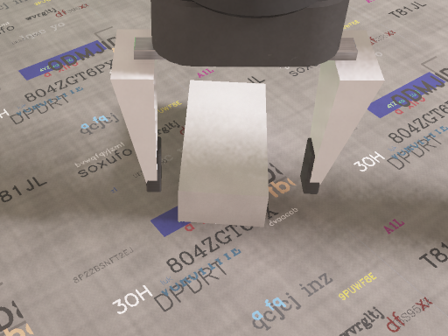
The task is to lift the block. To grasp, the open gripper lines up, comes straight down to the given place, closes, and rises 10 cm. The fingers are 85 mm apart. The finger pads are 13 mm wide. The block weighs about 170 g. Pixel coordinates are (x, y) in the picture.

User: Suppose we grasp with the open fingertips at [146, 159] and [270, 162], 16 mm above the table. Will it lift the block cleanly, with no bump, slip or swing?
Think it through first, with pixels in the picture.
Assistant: Way in: clear.
The fingers overlap it by 14 mm from their tips.
Width at the pads: 57 mm
Once gripped, the pads press on it about 5° from head-on.
Weight: about 170 g
Center of mass: [224, 148], 14 mm horizontally from the middle of where it's gripped
The pads can hold that.
Answer: Yes
